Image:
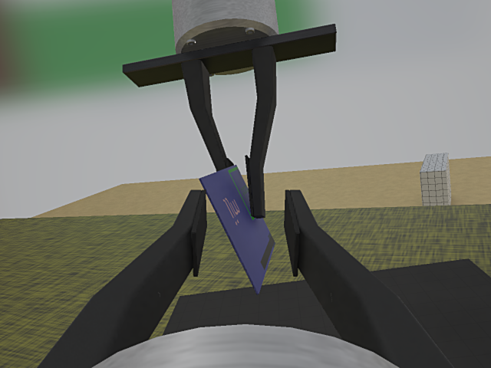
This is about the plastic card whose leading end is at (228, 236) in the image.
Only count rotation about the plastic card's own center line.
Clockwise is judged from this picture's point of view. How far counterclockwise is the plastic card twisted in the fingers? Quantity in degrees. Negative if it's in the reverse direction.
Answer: 18

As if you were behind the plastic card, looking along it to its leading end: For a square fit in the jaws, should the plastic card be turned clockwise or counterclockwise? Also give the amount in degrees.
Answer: Counterclockwise, 18°

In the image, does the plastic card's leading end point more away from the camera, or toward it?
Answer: Toward
